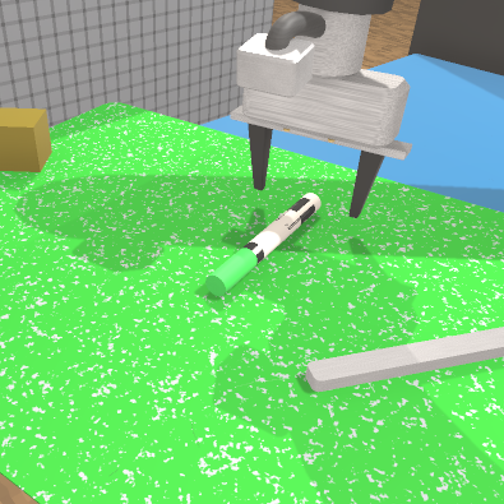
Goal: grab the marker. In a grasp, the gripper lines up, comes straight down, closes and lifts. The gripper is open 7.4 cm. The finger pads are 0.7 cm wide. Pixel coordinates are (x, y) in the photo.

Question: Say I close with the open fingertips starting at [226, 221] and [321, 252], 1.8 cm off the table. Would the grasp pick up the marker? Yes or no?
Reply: No
